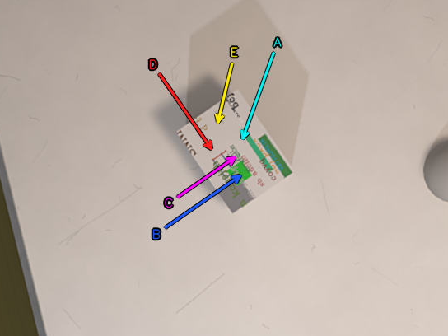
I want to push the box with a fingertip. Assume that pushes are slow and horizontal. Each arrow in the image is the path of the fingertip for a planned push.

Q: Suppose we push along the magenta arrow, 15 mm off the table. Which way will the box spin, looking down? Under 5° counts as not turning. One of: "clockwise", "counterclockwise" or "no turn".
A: no turn
